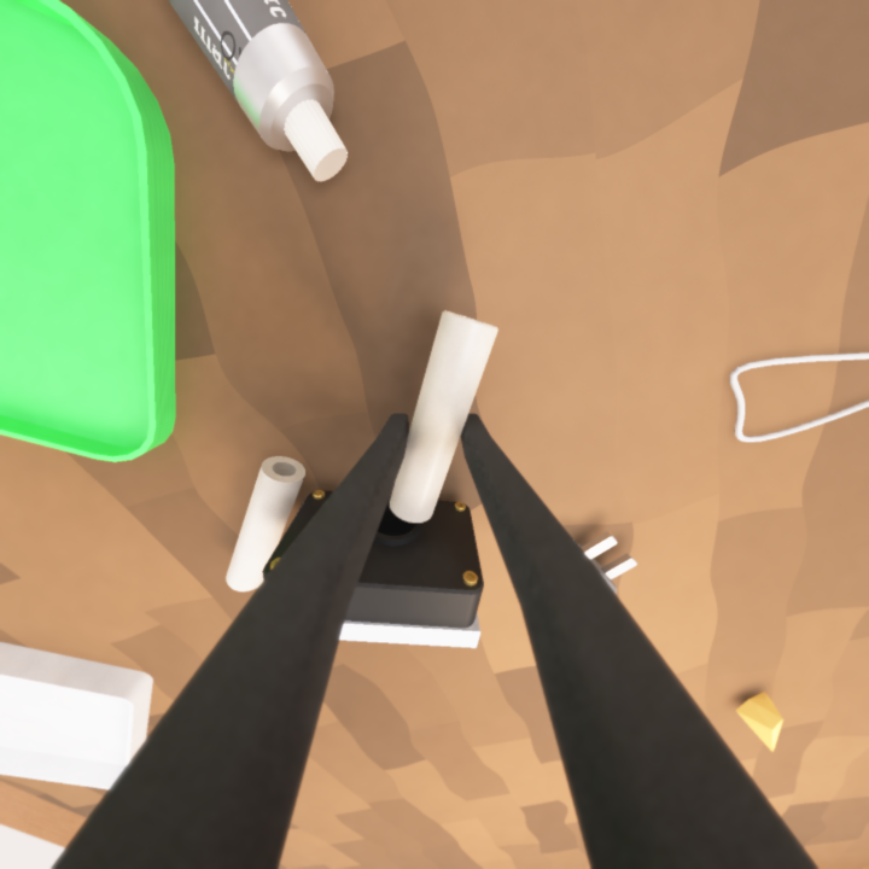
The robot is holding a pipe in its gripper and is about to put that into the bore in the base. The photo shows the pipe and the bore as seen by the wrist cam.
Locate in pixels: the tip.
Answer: (411, 506)
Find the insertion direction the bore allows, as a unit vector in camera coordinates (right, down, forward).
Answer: [-0.11, 0.90, 0.41]
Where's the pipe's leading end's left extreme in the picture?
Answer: (389, 502)
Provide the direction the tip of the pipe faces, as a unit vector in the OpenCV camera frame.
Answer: [-0.28, 0.88, 0.40]
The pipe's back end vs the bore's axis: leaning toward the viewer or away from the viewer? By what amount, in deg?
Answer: 0°
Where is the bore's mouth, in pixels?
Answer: (394, 518)
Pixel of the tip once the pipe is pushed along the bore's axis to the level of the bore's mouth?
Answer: (410, 519)
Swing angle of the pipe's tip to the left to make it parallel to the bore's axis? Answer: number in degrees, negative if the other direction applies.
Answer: -10
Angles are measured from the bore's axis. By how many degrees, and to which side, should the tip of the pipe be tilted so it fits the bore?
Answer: 10° to the right
